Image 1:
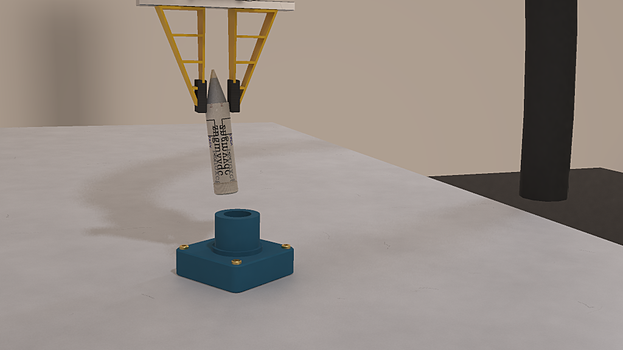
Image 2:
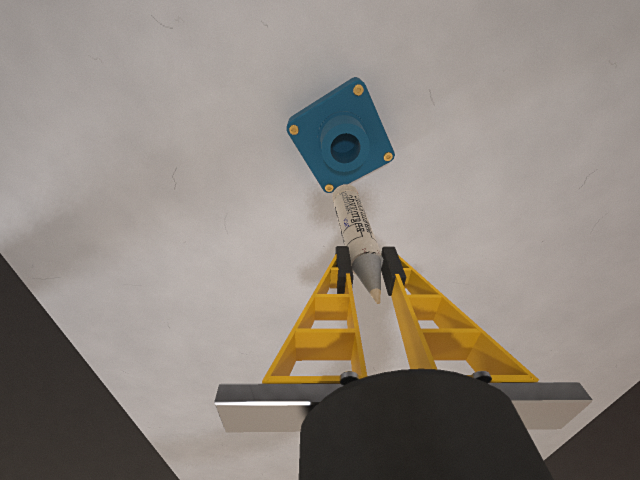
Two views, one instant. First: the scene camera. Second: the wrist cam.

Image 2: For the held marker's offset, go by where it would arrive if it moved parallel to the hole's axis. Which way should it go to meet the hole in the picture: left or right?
Right
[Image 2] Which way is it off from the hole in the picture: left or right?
Left
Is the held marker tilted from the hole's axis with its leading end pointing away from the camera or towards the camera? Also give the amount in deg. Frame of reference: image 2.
7° towards
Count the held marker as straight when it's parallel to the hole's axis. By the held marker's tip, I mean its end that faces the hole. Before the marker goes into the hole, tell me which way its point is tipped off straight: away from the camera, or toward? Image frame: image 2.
Toward
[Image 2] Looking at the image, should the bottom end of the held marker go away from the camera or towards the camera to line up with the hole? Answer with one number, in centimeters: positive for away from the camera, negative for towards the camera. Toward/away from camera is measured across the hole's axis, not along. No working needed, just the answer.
-2.7
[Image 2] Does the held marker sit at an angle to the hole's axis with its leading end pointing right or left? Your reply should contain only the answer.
left
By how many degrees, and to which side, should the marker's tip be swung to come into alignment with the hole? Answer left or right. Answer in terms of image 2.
3 degrees, right
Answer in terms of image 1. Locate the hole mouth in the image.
(237,213)
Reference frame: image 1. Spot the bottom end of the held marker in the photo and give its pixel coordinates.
(226,193)
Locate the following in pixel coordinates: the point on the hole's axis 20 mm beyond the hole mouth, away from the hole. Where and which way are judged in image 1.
(237,185)
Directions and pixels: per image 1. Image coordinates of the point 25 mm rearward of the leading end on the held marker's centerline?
(222,158)
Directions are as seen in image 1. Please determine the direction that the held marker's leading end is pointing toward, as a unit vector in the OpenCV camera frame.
[0.09, 0.99, 0.12]
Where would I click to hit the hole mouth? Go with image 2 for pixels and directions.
(345,148)
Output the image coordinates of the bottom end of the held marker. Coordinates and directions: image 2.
(344,194)
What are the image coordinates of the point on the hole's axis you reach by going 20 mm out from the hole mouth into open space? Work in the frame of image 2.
(348,159)
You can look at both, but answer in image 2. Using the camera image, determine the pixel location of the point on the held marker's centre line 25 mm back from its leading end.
(351,217)
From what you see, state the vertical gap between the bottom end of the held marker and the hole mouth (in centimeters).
0.9
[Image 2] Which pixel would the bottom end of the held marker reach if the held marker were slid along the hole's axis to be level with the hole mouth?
(343,189)
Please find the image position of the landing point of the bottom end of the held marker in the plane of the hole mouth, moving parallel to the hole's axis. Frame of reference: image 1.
(226,205)
